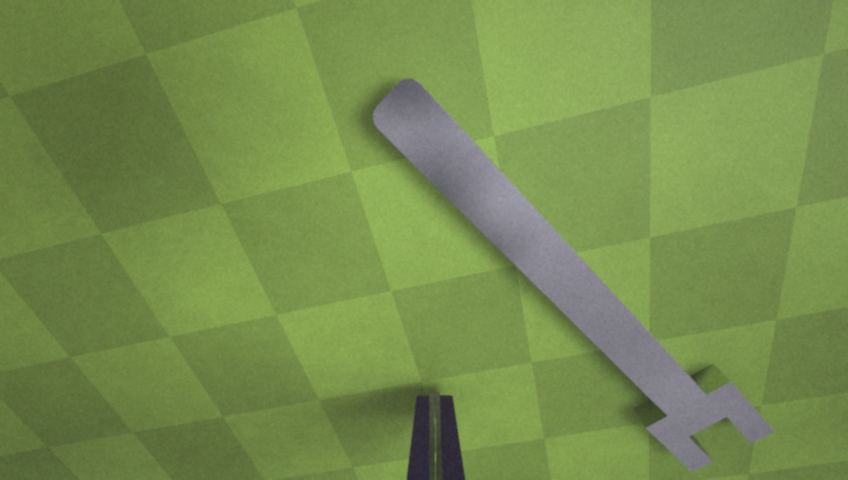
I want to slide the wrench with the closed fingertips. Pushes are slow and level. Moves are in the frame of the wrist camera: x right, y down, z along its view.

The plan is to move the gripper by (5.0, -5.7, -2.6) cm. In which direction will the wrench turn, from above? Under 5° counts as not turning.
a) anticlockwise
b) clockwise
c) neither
b

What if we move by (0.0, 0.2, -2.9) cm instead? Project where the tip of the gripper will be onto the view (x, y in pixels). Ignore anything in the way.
(438, 469)
